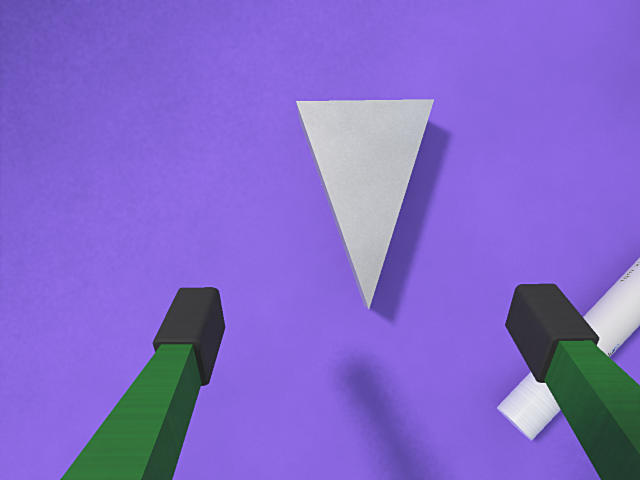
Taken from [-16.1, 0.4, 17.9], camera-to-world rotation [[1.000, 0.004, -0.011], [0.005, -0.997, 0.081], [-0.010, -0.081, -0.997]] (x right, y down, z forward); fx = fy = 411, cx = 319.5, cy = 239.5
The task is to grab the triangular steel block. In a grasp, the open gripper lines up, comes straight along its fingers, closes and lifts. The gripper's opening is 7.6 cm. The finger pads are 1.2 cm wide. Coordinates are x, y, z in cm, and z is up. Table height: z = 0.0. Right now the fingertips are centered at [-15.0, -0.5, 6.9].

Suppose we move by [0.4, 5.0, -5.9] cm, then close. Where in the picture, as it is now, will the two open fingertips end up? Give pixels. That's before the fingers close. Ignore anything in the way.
[270, 175] and [452, 173]

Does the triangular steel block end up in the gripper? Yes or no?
Yes
